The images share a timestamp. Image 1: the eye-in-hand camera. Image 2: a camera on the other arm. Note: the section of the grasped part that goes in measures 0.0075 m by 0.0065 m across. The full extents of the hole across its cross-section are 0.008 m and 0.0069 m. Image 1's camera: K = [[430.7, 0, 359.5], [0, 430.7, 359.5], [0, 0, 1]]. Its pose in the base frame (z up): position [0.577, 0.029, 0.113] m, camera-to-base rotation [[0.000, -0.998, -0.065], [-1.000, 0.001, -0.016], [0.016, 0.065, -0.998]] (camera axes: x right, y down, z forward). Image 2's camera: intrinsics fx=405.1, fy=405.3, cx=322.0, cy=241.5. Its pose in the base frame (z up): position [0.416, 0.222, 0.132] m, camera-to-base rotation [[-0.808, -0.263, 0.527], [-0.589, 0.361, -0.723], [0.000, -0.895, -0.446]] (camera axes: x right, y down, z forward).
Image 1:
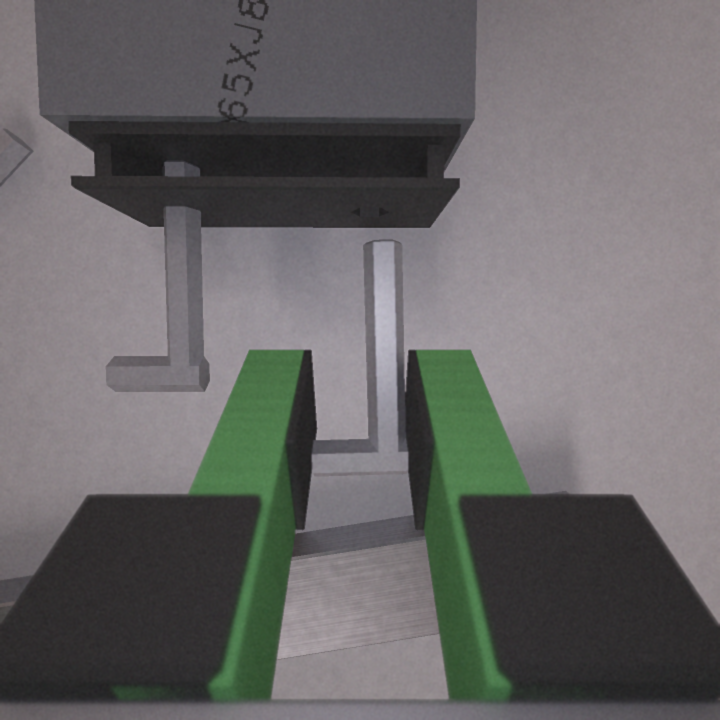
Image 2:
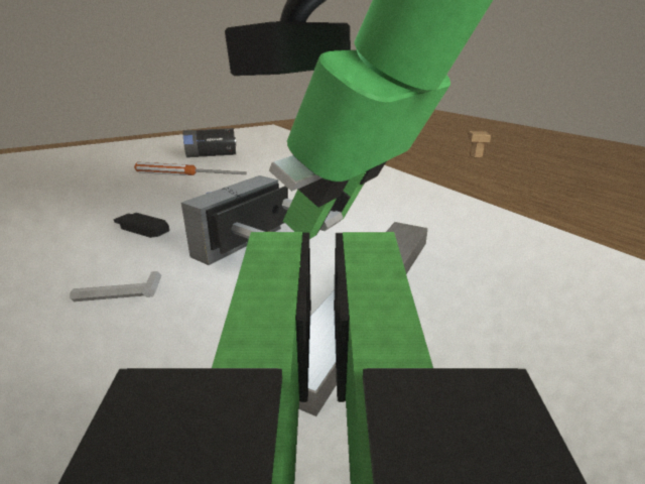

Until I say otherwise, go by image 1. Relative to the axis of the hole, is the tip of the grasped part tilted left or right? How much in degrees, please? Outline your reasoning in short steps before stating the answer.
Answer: Tip at (382, 242)
30 mm back along its center line: (386, 397)
If it were straight, that would be at (382, 398)
The difference has a component of 4.1 px right
At about 5.1 px/mm, that's 4.1 / 5.1 = 0.8 mm
Its rear end leans asin(0.8 / 30) = 2° that way, so its tip points left
Answer: left, 2°
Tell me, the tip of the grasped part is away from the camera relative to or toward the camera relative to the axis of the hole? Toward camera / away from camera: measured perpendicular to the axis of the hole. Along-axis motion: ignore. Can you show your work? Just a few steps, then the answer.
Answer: Image 1: tip at (382, 242), hole at (370, 212)
Image 2: tip at (284, 203), hole at (275, 210)
Let g be the gap along the axis, d the offset away from image 1's camera, and s the offset to the right in image 1
s ≈ 2.5 mm
In image 1 it looks 5.4 mm out along the axis: 0.96 g + 0.26 d = 5.4
In image 2 it looks -6.3 mm across the axis (down is positive): 0.85 d - 0.53 s = -6.3
Solving: g = 7.2 mm, d = -5.9 mm
Answer: toward
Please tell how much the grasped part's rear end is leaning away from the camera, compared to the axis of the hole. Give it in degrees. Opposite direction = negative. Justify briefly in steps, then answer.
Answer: Tip at (382, 242)
30 mm back along its center line: (386, 397)
If it were straight, that would be at (382, 398)
The difference has a component of 0.7 px away from the camera
At about 0.78 px/mm, that's 0.7 / 0.78 = 0.9 mm
Its rear end leans asin(0.9 / 30) = 2° that way, so its tip points toward the camera
Answer: 2
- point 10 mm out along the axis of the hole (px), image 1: (369, 262)
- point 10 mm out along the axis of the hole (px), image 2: (286, 213)
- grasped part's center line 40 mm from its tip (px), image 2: (332, 217)
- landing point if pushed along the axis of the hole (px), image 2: (277, 201)
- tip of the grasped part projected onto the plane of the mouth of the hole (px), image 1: (382, 203)
